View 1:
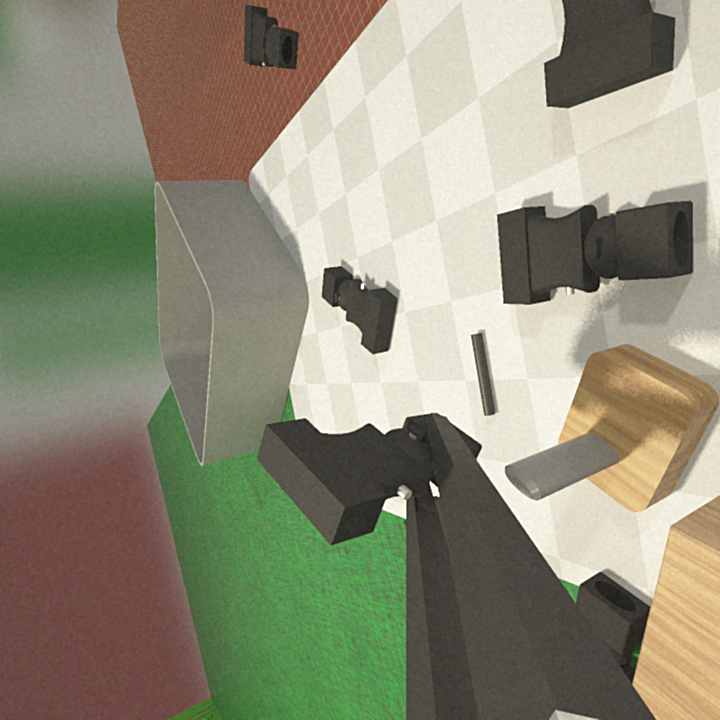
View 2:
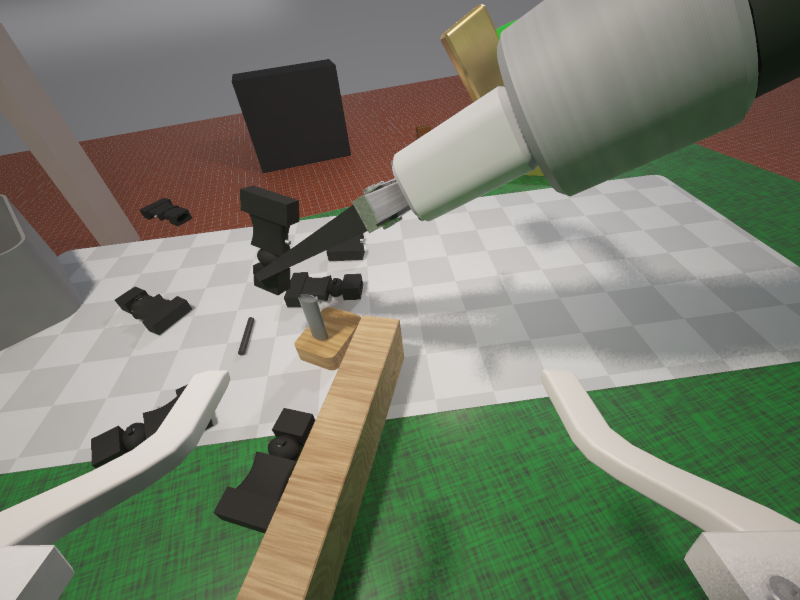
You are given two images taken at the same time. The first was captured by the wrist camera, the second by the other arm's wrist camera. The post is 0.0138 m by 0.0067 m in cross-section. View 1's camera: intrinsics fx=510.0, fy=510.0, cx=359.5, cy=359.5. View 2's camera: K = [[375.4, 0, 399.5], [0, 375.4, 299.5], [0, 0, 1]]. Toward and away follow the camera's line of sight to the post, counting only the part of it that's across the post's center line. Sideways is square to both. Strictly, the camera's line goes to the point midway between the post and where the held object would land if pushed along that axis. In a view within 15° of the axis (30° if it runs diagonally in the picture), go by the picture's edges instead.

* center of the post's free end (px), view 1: (517, 484)
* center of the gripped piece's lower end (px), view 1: (451, 444)
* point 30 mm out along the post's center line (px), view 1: (434, 520)
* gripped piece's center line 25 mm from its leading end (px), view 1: (398, 456)
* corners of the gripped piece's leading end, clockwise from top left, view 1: (436, 411), (483, 445), (468, 479), (422, 443)
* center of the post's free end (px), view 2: (306, 296)
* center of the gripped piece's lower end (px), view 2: (272, 286)
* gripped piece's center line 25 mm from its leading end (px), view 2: (271, 251)
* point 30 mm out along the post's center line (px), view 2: (293, 257)
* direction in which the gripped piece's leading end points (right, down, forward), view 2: [-0.15, 0.84, 0.53]
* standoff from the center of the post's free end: 0.32 cm
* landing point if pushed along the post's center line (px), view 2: (274, 290)
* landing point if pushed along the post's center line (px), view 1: (459, 441)

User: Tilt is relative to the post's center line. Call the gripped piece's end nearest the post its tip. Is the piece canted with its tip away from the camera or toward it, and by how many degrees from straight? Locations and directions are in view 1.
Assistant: Tip away from the camera, 17°

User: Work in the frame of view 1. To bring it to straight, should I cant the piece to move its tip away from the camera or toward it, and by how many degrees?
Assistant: Tip toward the camera, 17°

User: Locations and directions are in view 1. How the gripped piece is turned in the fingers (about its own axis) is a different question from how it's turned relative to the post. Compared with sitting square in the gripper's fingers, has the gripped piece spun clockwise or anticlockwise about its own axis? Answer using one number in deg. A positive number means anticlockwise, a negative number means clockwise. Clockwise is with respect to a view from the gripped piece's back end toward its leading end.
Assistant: 0

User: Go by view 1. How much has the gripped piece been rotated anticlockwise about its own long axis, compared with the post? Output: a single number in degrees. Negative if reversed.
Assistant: 0

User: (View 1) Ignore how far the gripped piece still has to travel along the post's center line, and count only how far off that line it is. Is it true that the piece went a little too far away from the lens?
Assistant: Yes

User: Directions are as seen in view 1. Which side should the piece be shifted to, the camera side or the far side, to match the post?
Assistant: The camera side, 17.2 mm.

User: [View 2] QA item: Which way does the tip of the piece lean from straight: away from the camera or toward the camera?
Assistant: The tip leans 3° toward the camera.

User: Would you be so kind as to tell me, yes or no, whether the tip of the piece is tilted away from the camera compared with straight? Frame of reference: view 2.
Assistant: No
